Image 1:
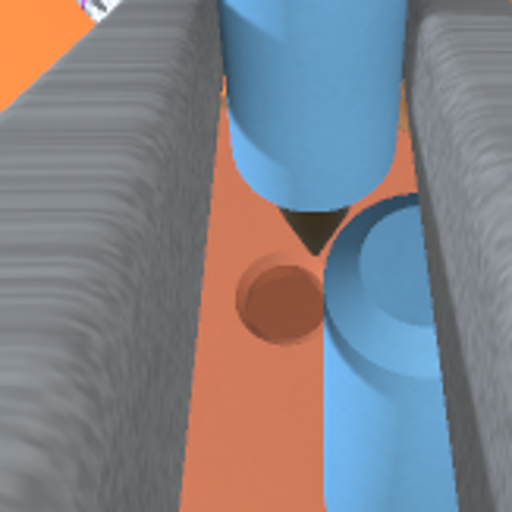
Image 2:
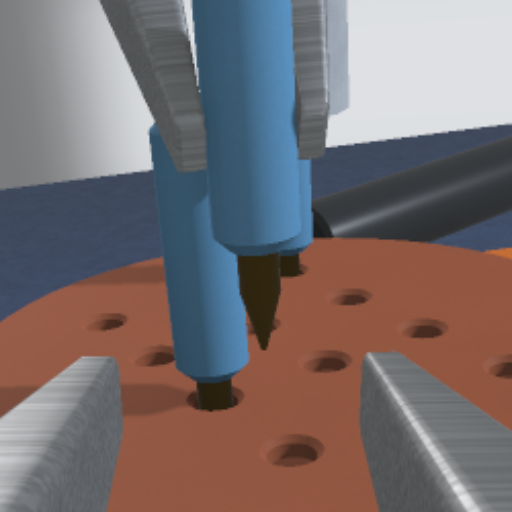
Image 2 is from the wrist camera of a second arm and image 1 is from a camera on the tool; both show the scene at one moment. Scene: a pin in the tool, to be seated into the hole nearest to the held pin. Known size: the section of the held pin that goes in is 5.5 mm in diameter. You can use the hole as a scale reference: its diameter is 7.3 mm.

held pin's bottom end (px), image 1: (315, 251)
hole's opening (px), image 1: (286, 297)
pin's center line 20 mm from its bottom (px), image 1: (313, 110)
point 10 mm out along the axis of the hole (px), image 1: (284, 243)
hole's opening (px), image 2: (291, 449)
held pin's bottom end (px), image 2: (264, 348)
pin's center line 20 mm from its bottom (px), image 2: (254, 203)
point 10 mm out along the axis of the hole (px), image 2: (288, 386)
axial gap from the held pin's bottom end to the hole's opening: 15 mm
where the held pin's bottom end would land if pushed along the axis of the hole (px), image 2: (270, 441)
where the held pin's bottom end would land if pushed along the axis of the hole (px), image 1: (316, 330)

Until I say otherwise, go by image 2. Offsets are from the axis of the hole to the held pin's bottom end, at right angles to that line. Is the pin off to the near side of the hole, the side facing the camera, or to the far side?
far

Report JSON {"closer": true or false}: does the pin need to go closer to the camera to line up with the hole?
{"closer": true}
